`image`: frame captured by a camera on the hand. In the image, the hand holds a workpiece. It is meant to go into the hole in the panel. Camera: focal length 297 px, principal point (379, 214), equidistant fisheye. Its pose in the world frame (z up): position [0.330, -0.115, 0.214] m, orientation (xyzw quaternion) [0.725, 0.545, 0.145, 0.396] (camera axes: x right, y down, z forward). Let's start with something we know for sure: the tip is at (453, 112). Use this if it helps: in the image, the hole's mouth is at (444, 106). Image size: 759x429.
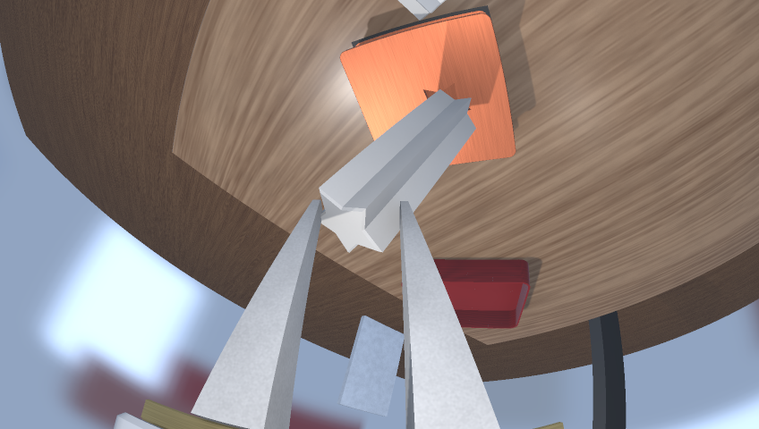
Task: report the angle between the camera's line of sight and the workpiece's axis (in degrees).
30.2°

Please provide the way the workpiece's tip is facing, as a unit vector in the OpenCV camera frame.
[0.53, -0.61, 0.58]

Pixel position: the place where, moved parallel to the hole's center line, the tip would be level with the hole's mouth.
(454, 105)

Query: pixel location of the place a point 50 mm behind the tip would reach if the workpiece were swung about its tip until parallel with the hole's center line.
(448, 154)

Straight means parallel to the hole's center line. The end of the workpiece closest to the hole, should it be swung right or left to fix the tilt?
It should be swung left.

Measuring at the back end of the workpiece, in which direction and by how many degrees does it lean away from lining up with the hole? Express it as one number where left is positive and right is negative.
+17.4°

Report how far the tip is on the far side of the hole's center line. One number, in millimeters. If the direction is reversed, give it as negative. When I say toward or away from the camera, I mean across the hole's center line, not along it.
-2.0

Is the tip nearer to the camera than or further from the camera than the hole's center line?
Nearer

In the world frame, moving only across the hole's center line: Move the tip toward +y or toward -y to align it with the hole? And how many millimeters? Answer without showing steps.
-y, 6.5 mm

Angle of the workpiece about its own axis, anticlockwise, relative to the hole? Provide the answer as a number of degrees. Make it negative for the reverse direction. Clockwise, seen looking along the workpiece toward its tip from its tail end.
-21.1

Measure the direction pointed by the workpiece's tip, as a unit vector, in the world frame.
[0.16, 0.30, -0.94]

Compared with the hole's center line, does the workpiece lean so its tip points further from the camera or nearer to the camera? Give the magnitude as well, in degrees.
Nearer, 3.4°

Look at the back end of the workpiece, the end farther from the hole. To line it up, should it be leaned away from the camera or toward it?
Toward it

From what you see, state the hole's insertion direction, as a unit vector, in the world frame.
[0.10, 0.00, -0.99]

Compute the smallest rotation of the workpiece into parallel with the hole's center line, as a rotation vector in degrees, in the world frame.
[-17, 4, -2]

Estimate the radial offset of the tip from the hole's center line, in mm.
6.5 mm
